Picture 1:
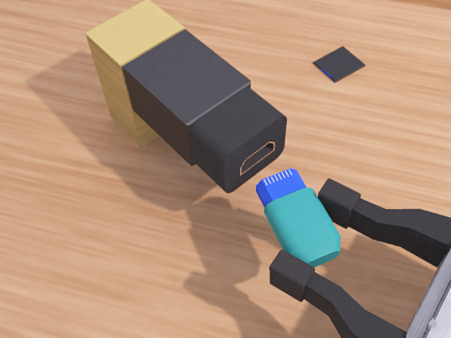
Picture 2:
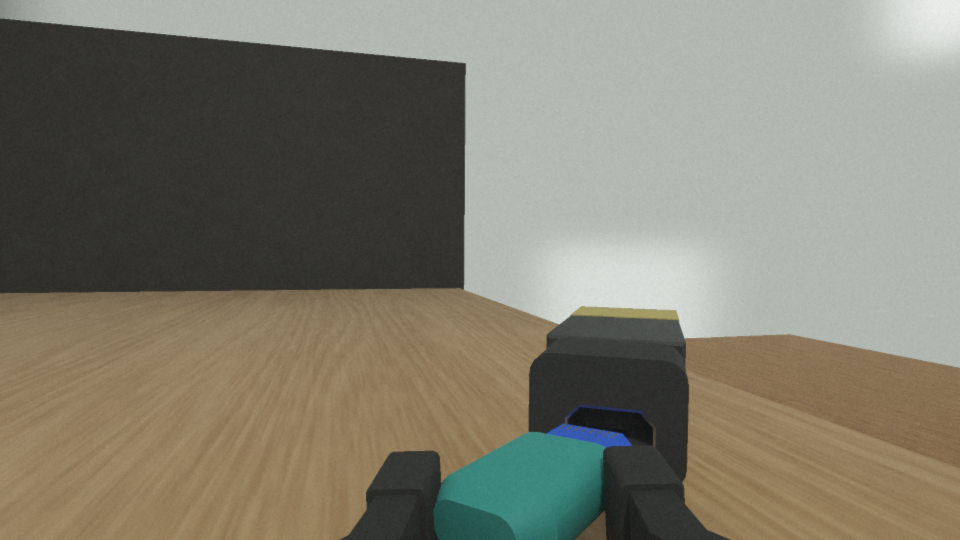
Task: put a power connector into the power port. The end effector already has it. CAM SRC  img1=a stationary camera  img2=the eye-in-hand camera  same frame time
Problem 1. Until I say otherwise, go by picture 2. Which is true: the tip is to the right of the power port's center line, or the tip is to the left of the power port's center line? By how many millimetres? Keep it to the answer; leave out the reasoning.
Left, 2.4 mm

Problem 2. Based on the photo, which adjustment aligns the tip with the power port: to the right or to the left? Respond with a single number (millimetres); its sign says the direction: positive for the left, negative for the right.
-2.4

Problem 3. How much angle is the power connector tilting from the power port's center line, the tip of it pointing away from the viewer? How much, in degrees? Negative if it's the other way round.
-6

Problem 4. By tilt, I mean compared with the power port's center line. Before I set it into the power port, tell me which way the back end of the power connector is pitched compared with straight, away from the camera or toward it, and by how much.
Away from the camera by 6°

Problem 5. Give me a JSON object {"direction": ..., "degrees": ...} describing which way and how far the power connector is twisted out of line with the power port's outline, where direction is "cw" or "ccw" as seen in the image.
{"direction": "ccw", "degrees": 3}

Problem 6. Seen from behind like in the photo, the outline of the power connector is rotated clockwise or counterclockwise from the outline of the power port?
counterclockwise

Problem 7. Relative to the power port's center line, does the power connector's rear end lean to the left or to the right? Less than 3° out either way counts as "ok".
Left

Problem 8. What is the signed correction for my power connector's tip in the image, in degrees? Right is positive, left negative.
-18°
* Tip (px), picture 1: [275, 178]
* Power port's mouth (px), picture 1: [257, 156]
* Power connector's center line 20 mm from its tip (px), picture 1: [294, 212]
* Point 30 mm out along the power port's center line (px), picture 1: [301, 195]
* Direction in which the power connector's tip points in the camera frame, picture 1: [-0.38, -0.76, 0.52]
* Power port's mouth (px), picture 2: [609, 427]
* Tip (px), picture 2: [593, 446]
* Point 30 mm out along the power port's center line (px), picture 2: [597, 473]
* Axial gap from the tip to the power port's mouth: 15.3 mm
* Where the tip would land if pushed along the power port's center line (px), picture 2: [599, 425]
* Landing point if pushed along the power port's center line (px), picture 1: [254, 159]

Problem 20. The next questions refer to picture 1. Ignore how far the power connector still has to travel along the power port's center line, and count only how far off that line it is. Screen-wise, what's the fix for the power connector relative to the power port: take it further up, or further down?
Take it further up on the screen.

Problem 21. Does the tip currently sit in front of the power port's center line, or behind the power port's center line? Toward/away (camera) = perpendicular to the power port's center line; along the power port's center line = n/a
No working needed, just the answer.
In front

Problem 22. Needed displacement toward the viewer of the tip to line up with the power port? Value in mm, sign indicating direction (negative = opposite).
-1.2

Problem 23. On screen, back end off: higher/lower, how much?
Lower, 17°
